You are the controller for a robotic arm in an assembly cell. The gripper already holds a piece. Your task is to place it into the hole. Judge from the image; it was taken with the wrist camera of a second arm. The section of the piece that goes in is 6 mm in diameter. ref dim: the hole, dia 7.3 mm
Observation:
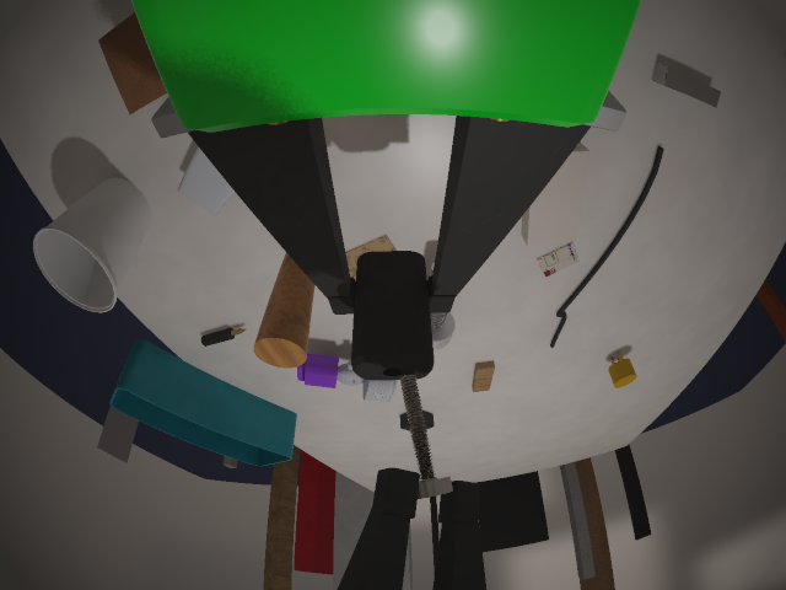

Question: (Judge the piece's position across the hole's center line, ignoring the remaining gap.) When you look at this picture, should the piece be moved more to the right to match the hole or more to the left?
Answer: left
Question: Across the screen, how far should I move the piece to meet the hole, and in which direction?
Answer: 5 mm to the left
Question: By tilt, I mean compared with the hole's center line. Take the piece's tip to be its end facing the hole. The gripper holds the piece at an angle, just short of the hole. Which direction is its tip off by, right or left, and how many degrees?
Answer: Left, 9 degrees
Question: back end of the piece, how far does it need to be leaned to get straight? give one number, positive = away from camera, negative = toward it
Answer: -5°
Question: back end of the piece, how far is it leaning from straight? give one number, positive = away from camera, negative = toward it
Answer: +5°
